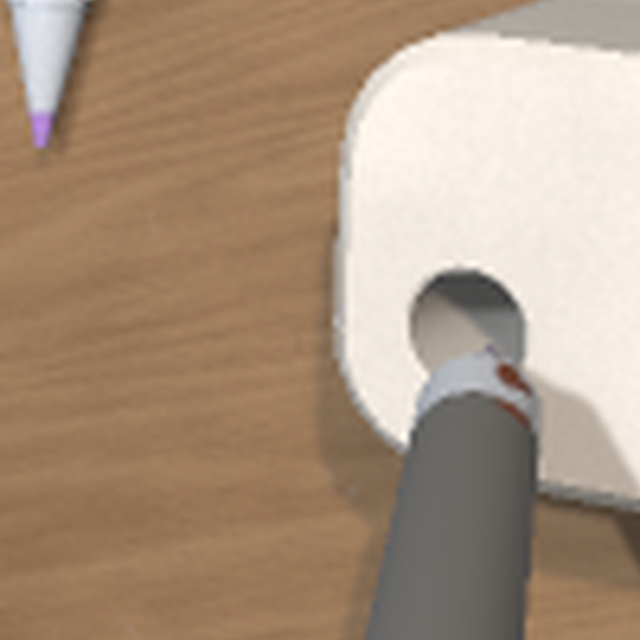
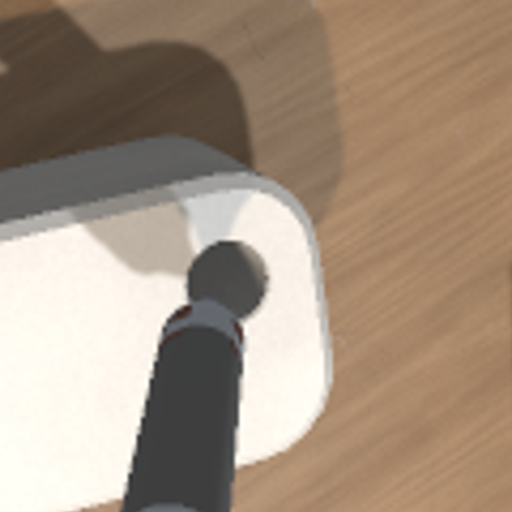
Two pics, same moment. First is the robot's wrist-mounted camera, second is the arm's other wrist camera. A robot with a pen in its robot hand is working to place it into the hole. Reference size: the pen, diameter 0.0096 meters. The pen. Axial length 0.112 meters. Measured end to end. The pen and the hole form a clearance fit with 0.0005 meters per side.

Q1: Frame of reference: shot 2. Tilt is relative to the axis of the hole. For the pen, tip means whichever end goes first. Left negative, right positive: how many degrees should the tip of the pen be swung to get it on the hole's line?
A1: -20°
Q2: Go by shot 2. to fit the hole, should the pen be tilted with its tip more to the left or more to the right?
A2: left
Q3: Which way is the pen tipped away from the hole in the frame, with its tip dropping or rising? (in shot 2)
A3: rising
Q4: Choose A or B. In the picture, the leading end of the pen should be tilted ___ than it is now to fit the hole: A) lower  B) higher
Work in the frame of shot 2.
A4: A
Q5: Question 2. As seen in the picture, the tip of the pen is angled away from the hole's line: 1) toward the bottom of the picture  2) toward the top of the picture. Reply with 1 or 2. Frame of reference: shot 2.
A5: 2
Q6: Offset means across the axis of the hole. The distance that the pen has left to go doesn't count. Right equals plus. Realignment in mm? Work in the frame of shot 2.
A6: 3.9 mm
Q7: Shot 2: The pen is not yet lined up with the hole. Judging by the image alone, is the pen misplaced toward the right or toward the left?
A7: Toward the left
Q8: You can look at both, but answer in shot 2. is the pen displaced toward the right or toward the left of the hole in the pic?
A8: toward the left
